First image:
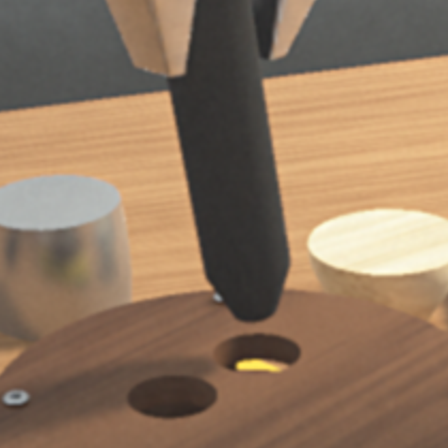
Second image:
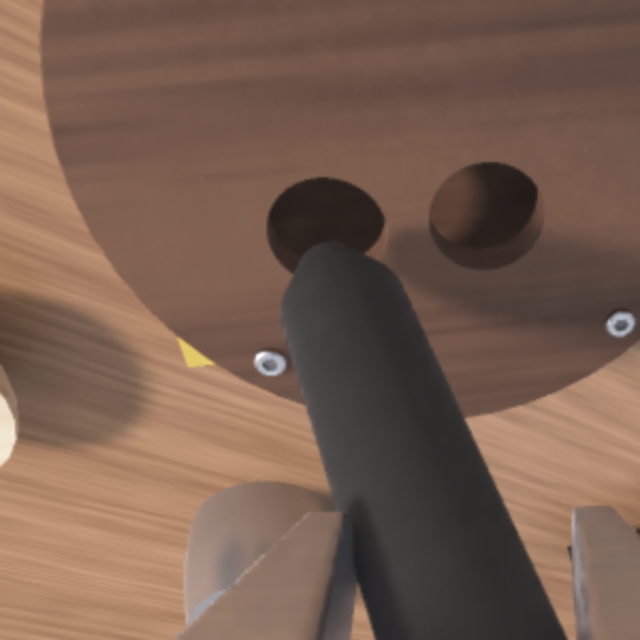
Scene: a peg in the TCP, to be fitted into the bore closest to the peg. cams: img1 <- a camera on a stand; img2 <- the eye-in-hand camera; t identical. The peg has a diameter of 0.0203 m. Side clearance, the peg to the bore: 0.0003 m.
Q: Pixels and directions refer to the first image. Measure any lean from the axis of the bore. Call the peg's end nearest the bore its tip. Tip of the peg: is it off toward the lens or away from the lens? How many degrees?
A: Away from the lens, 7.4°
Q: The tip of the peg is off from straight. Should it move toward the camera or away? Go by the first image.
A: toward
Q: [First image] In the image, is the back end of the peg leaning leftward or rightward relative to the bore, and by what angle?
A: Leftward, 7.3°
